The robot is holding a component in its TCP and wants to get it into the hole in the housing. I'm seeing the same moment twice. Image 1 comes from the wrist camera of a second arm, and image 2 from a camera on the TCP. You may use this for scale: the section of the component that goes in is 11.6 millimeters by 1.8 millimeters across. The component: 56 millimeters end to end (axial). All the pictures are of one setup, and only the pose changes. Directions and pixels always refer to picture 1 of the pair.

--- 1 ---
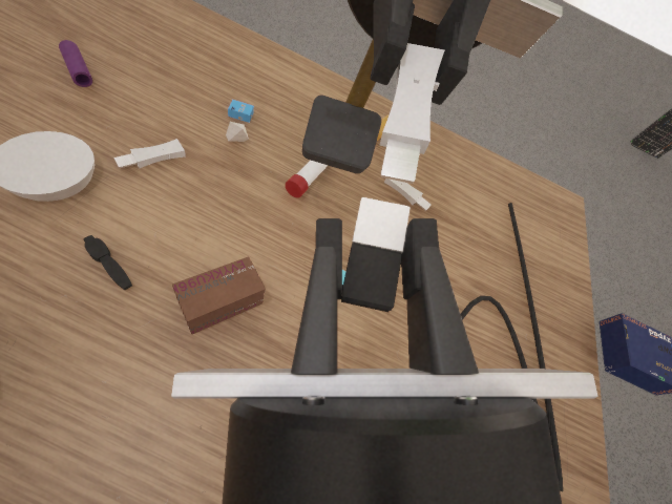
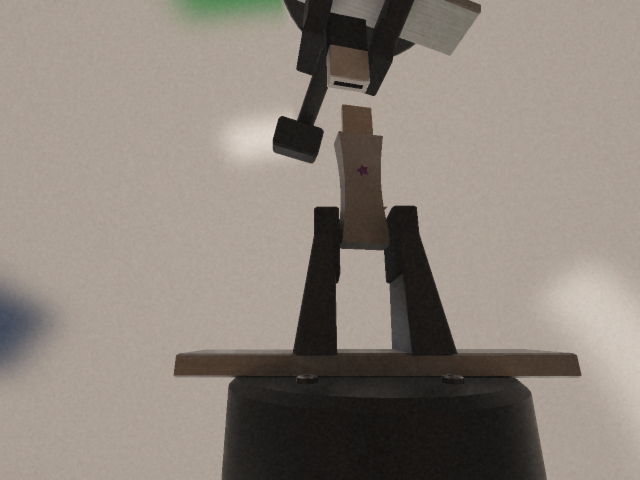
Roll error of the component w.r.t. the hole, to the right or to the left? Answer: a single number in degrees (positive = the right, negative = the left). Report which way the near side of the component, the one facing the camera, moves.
1
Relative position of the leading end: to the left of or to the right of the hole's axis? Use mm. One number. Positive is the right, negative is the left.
2.6
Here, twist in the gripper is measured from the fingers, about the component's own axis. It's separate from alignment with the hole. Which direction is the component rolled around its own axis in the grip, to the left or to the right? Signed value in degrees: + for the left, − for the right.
12
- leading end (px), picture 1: (397, 179)
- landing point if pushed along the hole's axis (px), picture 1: (392, 207)

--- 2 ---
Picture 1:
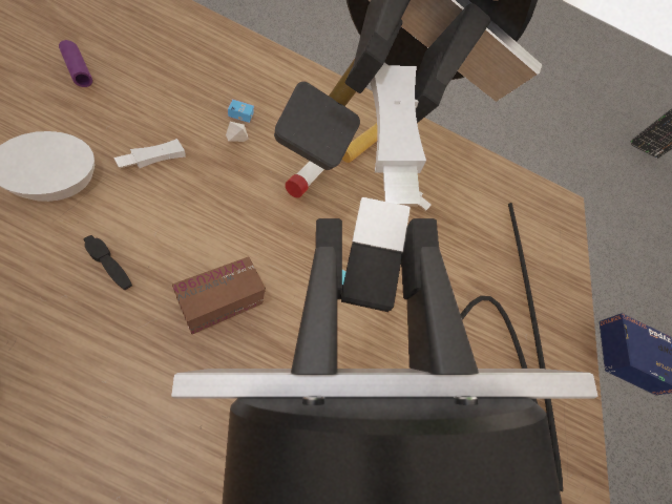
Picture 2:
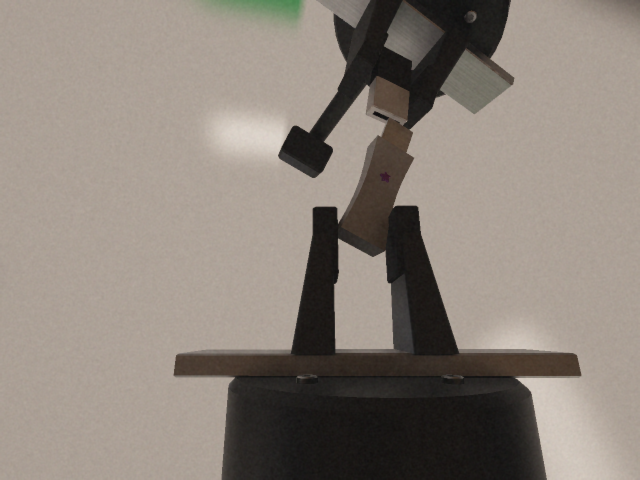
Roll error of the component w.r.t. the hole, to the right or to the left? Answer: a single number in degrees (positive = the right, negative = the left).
2
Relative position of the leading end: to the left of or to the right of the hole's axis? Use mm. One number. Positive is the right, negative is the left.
5.8
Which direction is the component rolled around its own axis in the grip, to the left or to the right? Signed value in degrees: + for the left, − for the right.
23
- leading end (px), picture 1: (402, 204)
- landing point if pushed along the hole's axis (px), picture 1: (401, 210)

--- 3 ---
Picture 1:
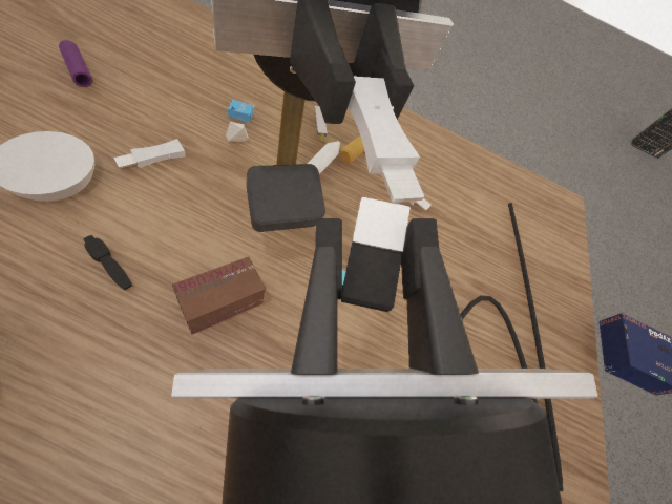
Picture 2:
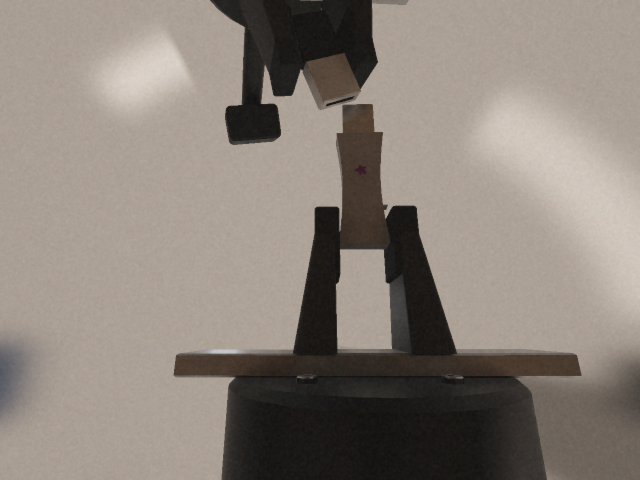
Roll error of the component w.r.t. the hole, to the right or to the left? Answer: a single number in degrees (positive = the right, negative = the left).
15
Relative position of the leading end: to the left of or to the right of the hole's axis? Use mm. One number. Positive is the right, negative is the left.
7.4
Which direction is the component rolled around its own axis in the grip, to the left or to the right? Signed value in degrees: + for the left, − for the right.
0
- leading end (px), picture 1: (408, 199)
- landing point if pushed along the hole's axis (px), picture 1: (407, 206)

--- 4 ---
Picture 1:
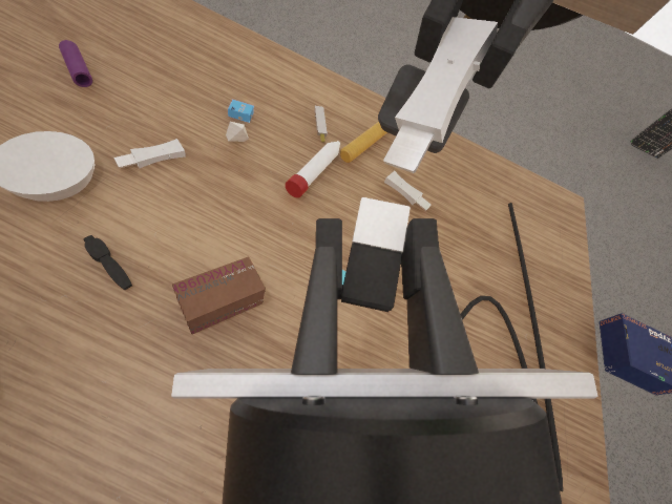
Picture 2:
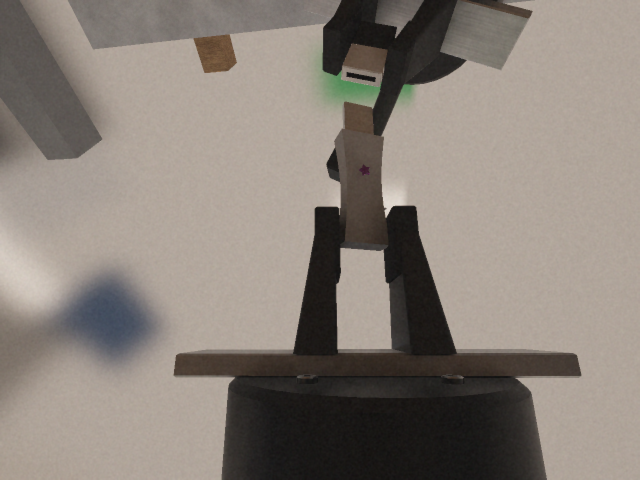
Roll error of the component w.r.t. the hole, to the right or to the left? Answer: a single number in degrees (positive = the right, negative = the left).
-19
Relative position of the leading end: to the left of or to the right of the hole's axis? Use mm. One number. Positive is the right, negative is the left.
2.3
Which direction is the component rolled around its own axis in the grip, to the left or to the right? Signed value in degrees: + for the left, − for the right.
19
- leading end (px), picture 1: (398, 167)
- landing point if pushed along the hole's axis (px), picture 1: (392, 203)

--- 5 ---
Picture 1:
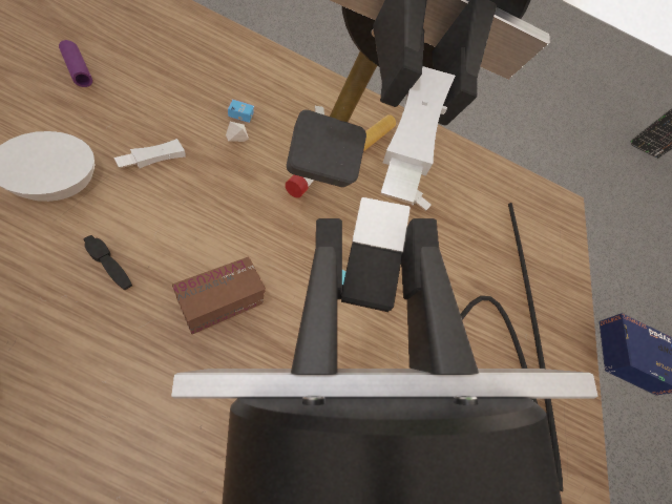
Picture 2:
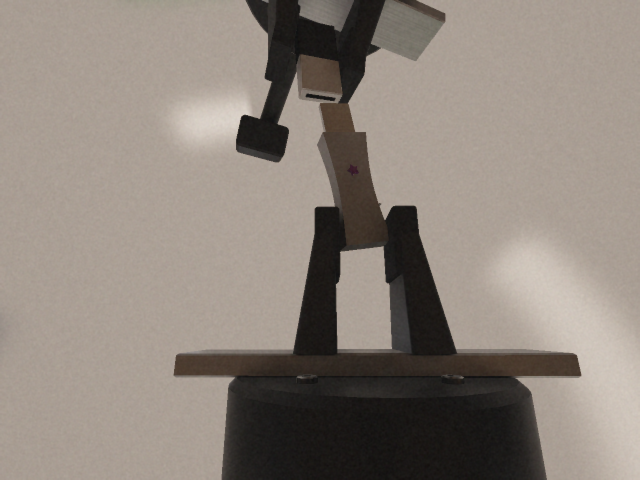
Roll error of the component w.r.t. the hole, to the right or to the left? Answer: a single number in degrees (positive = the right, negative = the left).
2
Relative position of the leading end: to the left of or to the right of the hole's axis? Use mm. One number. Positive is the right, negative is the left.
3.6
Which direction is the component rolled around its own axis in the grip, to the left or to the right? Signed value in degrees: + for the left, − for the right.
17
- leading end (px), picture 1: (396, 198)
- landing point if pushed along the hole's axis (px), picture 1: (394, 210)
